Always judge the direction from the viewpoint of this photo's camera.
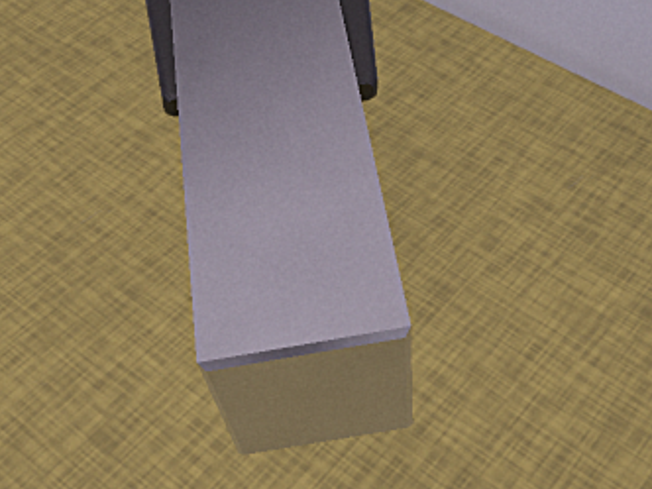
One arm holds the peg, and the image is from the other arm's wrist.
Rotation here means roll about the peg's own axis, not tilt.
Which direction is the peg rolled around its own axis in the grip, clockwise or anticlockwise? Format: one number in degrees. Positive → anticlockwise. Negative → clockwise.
+7
